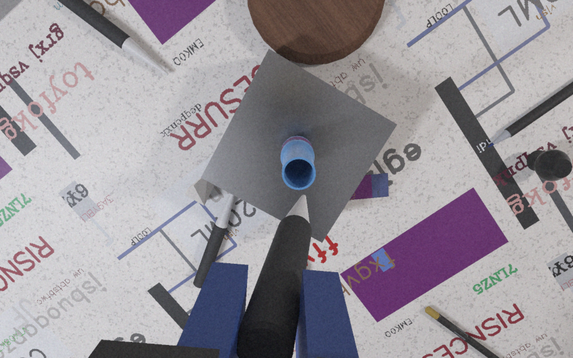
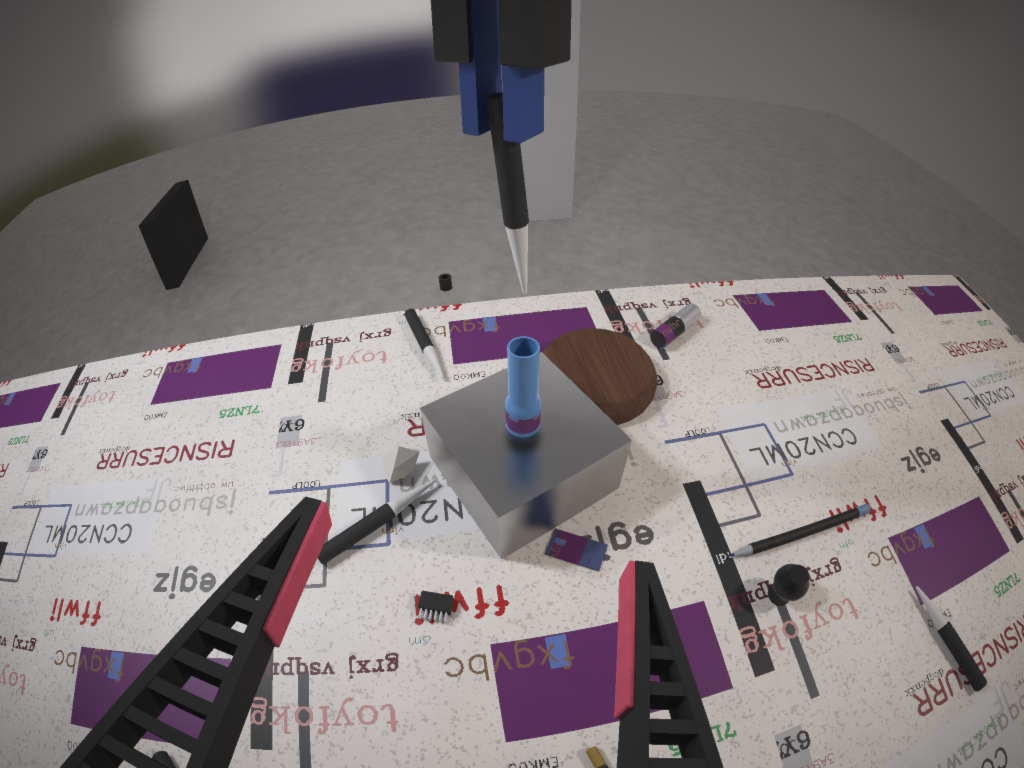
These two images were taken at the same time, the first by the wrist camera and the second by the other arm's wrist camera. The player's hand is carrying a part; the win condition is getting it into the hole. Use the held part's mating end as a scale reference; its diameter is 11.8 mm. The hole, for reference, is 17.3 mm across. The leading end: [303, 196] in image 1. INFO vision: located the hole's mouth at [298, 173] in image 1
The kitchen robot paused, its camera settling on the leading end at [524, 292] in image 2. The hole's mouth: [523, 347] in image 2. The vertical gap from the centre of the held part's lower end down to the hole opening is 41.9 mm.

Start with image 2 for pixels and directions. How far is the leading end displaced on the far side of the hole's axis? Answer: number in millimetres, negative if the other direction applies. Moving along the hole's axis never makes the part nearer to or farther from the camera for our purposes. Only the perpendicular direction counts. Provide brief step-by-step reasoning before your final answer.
Image 2: leading end at [524, 292], hole at [523, 347]
Image 1: leading end at [303, 196], hole at [298, 173]
Let g be the gap along the axis, d the offset away from image 2's camera, and s the offset to the right in image 2
s ≈ 0.7 mm
In image 2 it looks 30.0 mm out along the axis: 0.75 g + 0.66 d = 30.0
In image 1 it looks 11.4 mm out along the axis: 0.23 g - 0.91 d - 0.36 s = 11.4
Solving: g = 41.9 mm, d = -2.2 mm
=> -2.2

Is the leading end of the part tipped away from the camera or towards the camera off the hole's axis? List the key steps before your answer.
Leading end at [524, 292]
50 mm back along its center line: [514, 210]
If it were straight, that would be at [525, 211]
The difference has a component of 1.7 px away from the camera
At about 0.87 px/mm, that's 1.7 / 0.87 = 2.0 mm
Its tail end leans asin(2.0 / 50) = 2° that way, so its leading end points towards the camera
=> towards

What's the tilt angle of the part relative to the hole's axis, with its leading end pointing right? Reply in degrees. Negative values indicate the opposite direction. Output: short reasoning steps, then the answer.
Leading end at [524, 292]
50 mm back along its center line: [514, 210]
If it were straight, that would be at [525, 211]
The difference has a component of 10.2 px left
At about 2.01 px/mm, that's 10.2 / 2.01 = 5.1 mm
Its tail end leans asin(5.1 / 50) = 6° that way, so its leading end points right
=> 6
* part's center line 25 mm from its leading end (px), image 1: [298, 214]
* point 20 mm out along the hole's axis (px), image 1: [299, 182]
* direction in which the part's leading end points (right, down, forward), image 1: [0.12, -0.25, 0.96]
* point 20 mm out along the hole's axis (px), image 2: [523, 321]
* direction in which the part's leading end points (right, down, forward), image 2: [0.12, 0.72, 0.68]
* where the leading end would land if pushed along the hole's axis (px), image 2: [524, 349]
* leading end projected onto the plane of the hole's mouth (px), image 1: [301, 176]

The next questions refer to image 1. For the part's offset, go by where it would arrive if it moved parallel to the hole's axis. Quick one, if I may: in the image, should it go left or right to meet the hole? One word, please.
left

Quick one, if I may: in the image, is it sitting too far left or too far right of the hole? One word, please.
right
